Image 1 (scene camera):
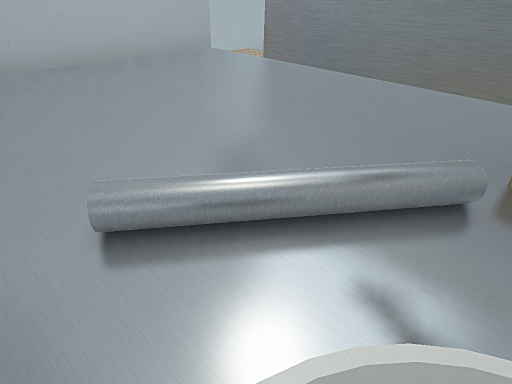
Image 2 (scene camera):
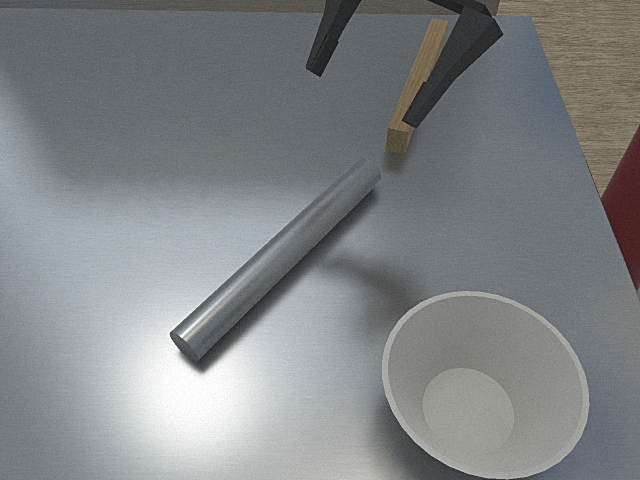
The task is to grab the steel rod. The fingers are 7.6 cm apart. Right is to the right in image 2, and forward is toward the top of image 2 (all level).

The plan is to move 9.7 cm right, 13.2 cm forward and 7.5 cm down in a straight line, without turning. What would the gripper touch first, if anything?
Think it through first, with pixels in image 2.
Path of the gripper's tip: [358, 97] to [455, 74]
Height above the table: 11.1 cm to 3.7 cm
Nothing is in the way.
Answer: Nothing
